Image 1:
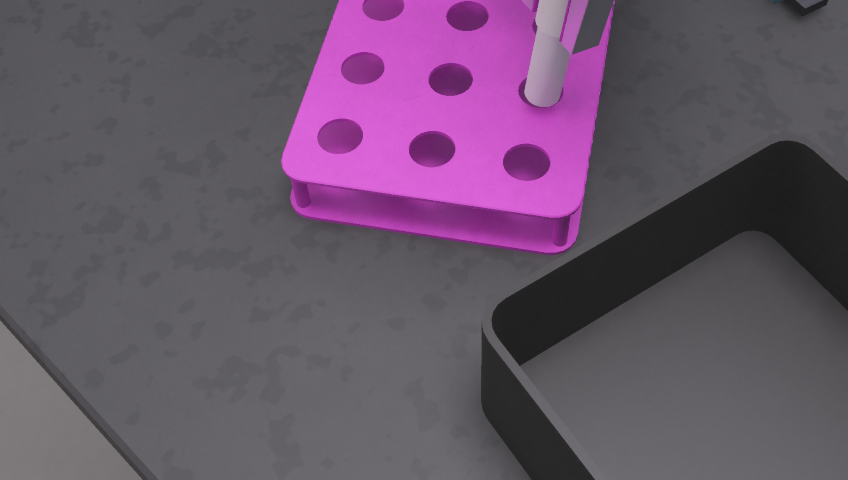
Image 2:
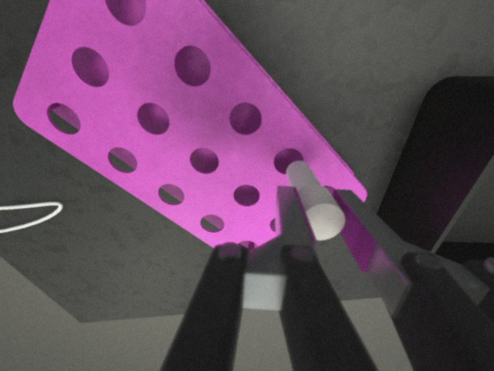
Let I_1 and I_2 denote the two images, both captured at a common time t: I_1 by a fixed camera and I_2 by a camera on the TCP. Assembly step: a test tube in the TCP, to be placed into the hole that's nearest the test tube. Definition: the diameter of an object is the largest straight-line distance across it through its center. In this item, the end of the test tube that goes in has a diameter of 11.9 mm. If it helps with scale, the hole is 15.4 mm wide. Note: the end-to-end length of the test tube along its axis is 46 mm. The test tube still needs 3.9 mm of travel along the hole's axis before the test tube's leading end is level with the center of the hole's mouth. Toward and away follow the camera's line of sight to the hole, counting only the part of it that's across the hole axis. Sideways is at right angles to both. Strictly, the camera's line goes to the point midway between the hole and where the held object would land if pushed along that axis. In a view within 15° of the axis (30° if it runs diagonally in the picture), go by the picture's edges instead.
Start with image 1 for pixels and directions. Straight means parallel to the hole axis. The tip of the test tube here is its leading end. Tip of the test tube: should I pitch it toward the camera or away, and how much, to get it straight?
Away, 4°
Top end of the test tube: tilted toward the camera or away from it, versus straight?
Away
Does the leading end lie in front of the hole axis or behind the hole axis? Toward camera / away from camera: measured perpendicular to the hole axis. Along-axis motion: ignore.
in front
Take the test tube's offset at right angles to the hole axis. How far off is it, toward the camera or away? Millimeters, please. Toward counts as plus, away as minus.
+5.6 mm
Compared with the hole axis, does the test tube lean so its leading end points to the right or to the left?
left
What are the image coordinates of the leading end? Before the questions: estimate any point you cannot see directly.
(541, 95)
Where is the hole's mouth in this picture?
(540, 90)
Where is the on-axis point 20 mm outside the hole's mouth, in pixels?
(544, 48)
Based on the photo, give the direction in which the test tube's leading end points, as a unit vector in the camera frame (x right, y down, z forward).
[-0.07, 0.61, 0.79]
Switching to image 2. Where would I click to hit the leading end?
(297, 171)
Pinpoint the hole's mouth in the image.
(288, 161)
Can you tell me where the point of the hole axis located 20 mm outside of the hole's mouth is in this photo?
(293, 182)
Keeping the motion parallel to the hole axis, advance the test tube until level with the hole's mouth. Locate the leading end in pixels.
(296, 167)
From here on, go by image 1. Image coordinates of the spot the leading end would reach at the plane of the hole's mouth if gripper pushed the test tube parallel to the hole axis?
(541, 103)
